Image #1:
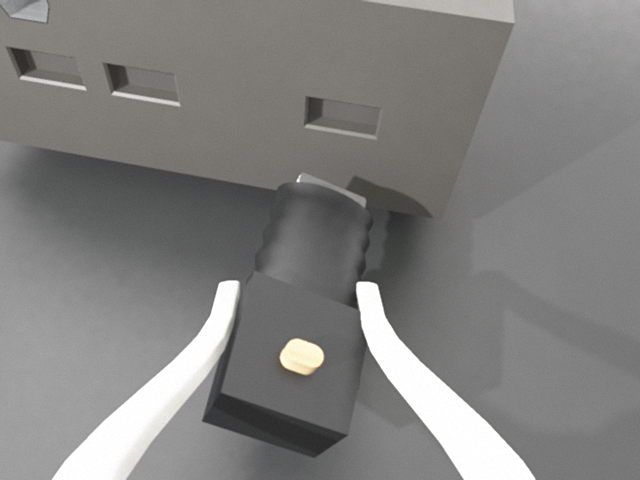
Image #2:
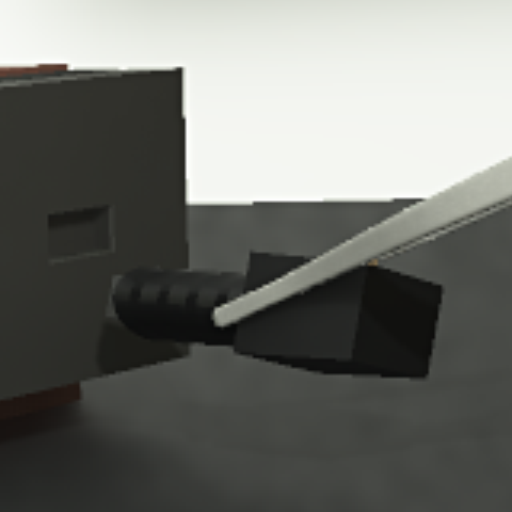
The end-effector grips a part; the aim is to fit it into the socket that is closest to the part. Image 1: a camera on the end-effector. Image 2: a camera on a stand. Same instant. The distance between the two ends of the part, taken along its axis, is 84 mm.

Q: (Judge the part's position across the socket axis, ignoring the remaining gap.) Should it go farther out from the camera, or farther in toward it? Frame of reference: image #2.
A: Farther in toward the camera, 3.1 mm.

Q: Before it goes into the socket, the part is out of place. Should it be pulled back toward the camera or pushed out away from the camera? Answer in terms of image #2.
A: Pulled back

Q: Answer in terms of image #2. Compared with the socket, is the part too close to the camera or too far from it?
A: Too far

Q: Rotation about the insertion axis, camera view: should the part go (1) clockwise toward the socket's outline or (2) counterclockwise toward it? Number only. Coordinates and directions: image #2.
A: 2

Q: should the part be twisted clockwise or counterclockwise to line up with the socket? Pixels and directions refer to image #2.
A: counterclockwise

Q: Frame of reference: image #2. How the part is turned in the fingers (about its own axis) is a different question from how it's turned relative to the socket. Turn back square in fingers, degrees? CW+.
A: -19°

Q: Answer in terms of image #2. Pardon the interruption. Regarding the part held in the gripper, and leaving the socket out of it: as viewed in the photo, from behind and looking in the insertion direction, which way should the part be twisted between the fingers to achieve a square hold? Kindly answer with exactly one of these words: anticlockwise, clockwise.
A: anticlockwise

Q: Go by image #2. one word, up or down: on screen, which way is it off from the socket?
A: down
